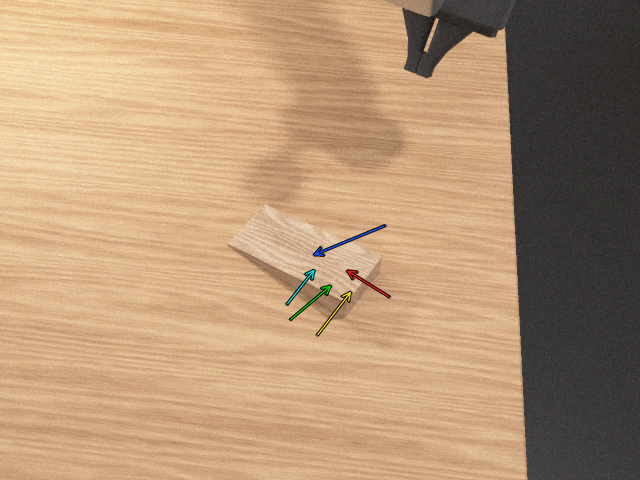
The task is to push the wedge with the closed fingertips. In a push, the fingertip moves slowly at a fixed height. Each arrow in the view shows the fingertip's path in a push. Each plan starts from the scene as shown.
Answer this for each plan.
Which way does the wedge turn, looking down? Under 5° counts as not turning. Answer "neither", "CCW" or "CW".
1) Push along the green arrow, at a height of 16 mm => CCW
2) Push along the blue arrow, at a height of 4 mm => CCW
